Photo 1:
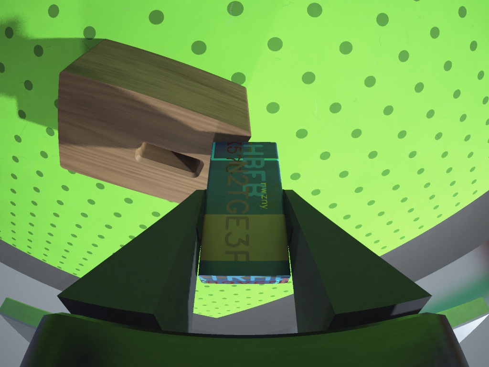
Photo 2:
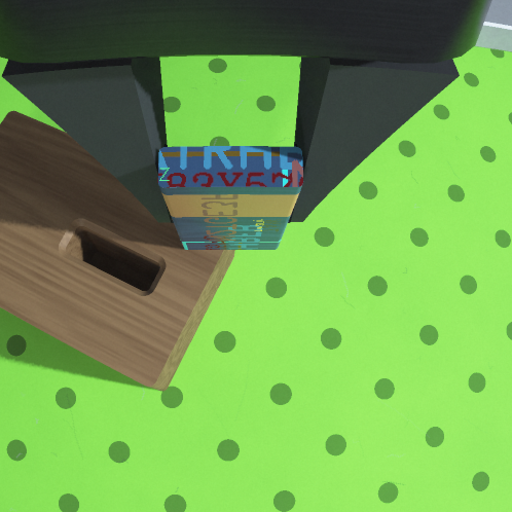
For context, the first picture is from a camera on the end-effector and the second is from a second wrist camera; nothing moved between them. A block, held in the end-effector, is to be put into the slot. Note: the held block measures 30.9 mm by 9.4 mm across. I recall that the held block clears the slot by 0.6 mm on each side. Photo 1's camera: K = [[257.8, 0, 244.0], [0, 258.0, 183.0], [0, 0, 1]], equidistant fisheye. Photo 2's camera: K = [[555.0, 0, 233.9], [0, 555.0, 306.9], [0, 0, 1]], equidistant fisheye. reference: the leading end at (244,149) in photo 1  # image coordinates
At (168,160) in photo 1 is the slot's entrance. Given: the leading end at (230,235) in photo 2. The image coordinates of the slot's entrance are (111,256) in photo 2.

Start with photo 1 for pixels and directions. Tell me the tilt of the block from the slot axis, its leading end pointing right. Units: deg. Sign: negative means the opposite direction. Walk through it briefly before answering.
Leading end at (244,149)
50 mm back along its center line: (244,244)
If it were straight, that would be at (249,239)
The difference has a component of 3.2 px left
At about 2.73 px/mm, that's 3.2 / 2.73 = 1.2 mm
Its back end leans asin(1.2 / 50) = 1° that way, so its leading end points right
Answer: 1
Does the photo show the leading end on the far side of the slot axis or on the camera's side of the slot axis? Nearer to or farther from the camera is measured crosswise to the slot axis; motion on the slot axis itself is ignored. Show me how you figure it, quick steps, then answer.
Photo 1: leading end at (244,149), slot at (168,160)
Photo 2: leading end at (230,235), slot at (111,256)
Let g be the gap along the axis, d the offset away from photo 1's camera, and s the offset to the right in photo 1
s ≈ 37.0 mm
In photo 1 it looks -14.6 mm out along the axis: 0.69 g + 0.71 d - 0.15 s = -14.6
In photo 2 it looks -15.0 mm out along the axis: 0.32 g - 0.67 d - 0.67 s = -15.0
Solving: g = 1.3 mm, d = -14.0 mm
Answer: Camera's side
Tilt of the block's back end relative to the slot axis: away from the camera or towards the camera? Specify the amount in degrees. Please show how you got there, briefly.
If it were straight, the block would be seen about 39° from end-on
It's seen about 43° from end-on
Its back end leans 43 - 39 = 4° away from the camera, so its leading end points towards the camera
Answer: 4° away
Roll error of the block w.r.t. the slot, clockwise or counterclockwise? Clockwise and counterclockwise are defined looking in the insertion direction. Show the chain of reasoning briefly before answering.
Across its leading end, its midline runs from (212,149) to (276,149)
Matched to the slot, that would run from (214,138) to (271,159)
So it's rolled about 26° counterclockwise
Answer: Counterclockwise
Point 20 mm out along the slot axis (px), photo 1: (161,189)
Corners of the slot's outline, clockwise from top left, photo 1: (141,143), (201,162), (194,176), (137,158)
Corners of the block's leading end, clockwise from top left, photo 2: (183,222), (278,221), (278,249), (183,250)
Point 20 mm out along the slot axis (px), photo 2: (99,237)
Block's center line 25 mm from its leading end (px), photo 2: (230,215)
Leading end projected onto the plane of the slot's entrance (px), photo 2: (230,236)
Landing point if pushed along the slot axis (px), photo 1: (244,147)
